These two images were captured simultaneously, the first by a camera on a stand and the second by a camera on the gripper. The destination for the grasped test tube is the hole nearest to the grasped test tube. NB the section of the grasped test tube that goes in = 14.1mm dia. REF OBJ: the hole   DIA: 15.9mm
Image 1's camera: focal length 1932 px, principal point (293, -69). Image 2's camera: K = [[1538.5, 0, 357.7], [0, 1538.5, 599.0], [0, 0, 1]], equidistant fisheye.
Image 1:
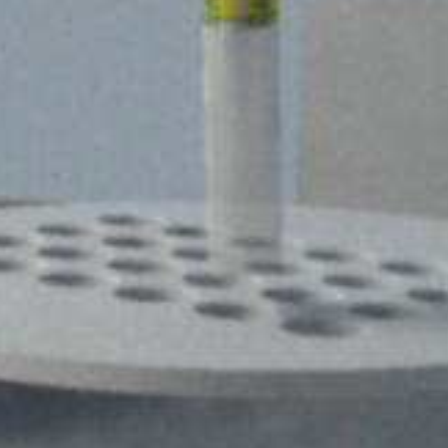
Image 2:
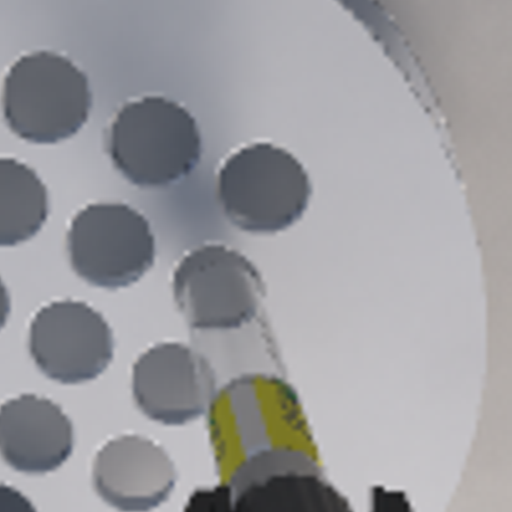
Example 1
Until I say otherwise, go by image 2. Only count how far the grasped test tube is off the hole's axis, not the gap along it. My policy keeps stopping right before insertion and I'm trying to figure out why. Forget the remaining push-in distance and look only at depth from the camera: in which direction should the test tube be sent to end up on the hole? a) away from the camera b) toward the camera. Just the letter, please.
a
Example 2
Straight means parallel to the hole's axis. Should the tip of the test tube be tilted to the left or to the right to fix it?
The tip should be tilted to the right.
